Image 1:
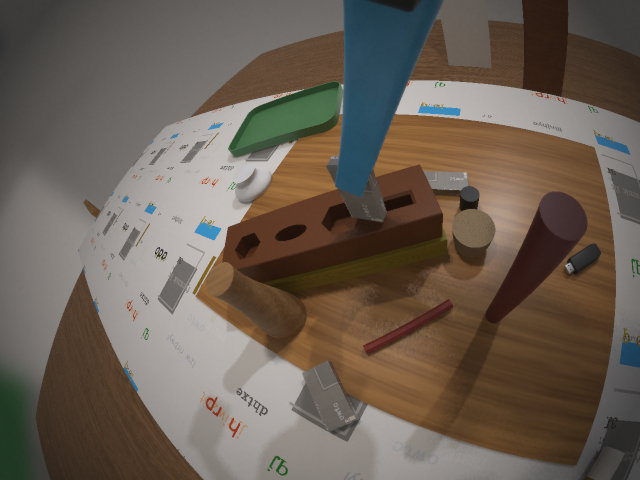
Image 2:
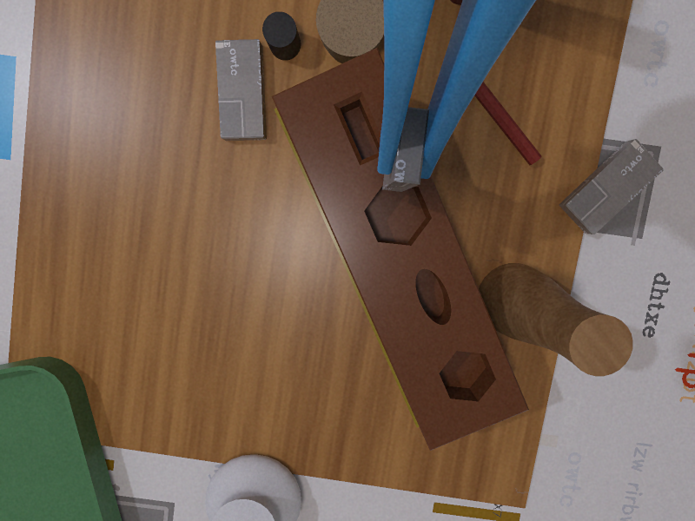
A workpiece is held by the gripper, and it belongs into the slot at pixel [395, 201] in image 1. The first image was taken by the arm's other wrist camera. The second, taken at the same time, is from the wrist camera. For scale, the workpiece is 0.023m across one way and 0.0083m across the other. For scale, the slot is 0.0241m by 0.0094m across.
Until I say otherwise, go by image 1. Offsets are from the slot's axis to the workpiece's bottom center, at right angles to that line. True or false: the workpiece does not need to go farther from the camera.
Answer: False
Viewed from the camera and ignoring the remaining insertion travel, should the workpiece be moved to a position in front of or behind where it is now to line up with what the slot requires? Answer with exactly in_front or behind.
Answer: behind
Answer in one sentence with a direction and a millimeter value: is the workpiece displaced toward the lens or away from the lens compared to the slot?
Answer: It is displaced 6.6 mm toward the lens.
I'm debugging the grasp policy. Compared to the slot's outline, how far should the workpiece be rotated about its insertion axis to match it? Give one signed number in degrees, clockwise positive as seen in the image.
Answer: -30.3°
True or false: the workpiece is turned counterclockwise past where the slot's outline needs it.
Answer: False
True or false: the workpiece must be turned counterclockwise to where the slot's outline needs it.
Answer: True
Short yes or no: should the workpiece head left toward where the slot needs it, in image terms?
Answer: No
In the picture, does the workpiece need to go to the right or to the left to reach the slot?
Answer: It needs to go to the right.
